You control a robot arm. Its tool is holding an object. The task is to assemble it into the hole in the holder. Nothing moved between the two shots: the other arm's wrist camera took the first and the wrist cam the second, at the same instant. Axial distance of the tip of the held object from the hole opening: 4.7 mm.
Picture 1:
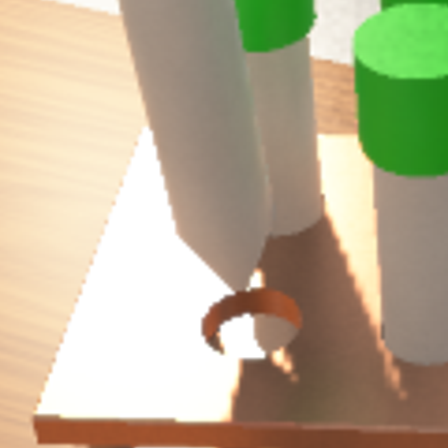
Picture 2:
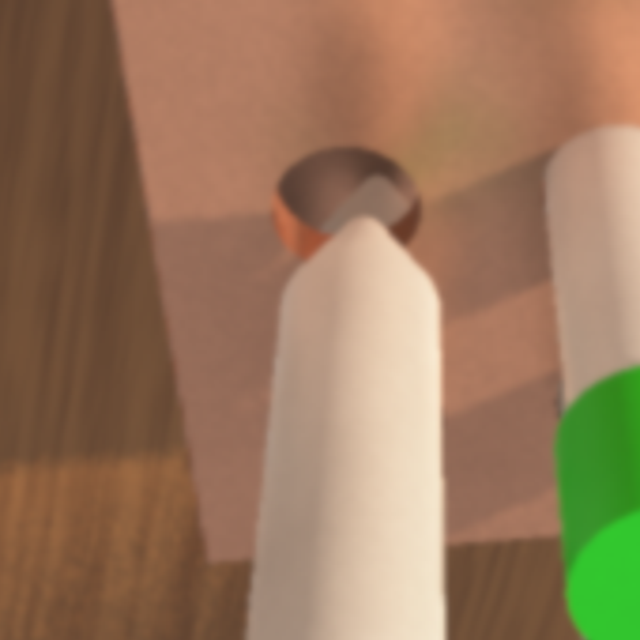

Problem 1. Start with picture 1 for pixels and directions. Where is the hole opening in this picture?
[251, 322]

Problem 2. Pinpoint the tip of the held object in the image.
[239, 283]

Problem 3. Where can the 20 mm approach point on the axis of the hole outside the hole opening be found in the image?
[232, 189]

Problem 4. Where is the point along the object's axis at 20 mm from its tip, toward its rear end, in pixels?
[208, 145]

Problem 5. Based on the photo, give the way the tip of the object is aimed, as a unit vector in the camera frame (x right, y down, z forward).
[0.03, 0.78, 0.62]

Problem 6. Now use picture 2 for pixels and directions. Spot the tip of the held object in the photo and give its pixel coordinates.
[363, 232]

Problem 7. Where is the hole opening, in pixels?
[346, 209]

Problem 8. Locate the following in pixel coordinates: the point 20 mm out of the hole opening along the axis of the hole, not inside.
[338, 386]

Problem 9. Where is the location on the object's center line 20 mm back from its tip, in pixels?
[355, 405]

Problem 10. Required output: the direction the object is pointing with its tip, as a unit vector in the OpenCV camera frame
[-0.03, -0.39, 0.92]

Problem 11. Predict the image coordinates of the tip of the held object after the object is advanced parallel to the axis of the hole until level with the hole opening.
[364, 195]

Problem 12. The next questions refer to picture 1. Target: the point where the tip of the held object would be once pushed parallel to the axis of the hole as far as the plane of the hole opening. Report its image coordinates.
[243, 313]

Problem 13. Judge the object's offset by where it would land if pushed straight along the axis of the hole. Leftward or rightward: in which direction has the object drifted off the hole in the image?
Leftward

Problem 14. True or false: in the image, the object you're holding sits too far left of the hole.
True

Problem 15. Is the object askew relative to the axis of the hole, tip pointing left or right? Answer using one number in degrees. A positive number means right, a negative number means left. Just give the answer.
3

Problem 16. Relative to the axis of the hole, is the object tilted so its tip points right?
yes

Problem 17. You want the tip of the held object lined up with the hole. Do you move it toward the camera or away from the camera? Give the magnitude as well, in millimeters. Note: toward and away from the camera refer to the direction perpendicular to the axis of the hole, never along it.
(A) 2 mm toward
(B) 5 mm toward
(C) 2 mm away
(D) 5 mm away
A

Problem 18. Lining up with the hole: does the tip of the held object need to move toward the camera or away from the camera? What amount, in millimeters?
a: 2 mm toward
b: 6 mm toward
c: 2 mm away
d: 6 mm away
a

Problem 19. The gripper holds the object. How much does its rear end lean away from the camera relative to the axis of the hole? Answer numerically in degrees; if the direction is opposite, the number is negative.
1
